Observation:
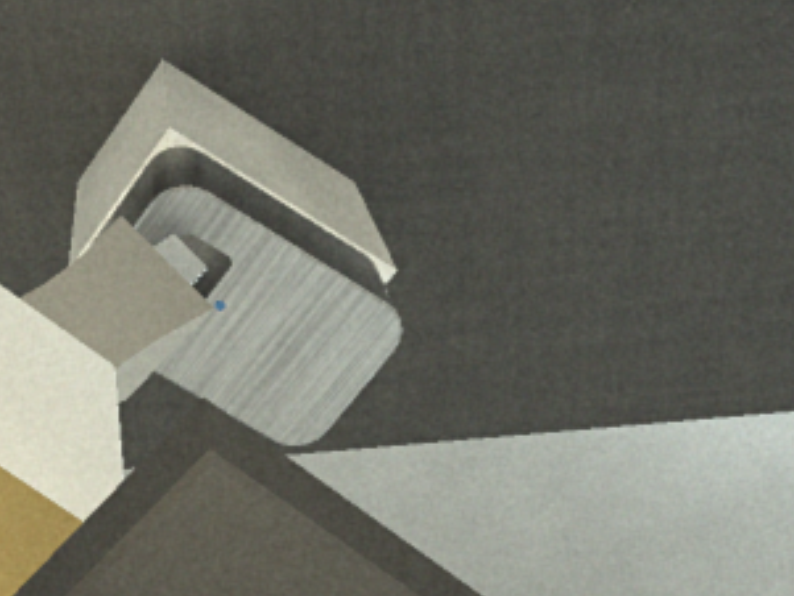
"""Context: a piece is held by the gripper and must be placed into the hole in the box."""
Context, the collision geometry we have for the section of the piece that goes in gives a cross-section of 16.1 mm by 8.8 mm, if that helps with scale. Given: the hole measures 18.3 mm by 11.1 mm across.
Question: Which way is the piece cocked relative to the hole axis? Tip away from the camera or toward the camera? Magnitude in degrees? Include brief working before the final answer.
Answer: Tip at (164, 279)
30 mm back along its center line: (101, 324)
If it were straight, that would be at (169, 364)
The difference has a component of 37.0 px toward the camera
At about 5.6 px/mm, that's 37.0 / 5.6 = 6.6 mm
Its tail end leans asin(6.6 / 30) = 13° that way, so its tip points away from the camera
Answer: away, 13°
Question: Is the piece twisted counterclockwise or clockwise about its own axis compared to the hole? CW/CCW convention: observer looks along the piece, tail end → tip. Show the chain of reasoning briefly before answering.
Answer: Across its tip, its midline runs from (147, 263) to (180, 296)
Matched to the hole, that would run from (146, 264) to (182, 294)
So it's rolled about 6° clockwise
Answer: clockwise
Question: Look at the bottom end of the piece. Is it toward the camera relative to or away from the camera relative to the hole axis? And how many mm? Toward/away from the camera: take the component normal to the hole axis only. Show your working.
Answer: Tip at (164, 279), hole at (183, 282)
Gap along the axis ≈ 5.3 mm
Pushed straight in, it lands at (163, 266)
Its miss has a component of 17.4 px toward the camera
Scale that way ≈ 4.85 px/mm
Offset = 17.4 / 4.85 = 3.6 mm
Answer: toward, 3.6 mm
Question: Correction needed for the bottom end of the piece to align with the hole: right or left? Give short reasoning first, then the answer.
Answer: Tip at (164, 279), hole at (183, 282)
Gap along the axis ≈ 5.3 mm
Pushed straight in, it lands at (163, 266)
Its miss has a component of 18.4 px left
Scale that way ≈ 5.38 px/mm
Offset = 18.4 / 5.38 = 3.4 mm
Answer: right
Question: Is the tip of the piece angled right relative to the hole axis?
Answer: yes
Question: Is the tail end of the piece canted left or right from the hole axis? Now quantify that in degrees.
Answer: left, 20°
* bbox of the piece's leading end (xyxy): [122, 234, 207, 324]
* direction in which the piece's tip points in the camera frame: [0.36, -0.14, 0.92]
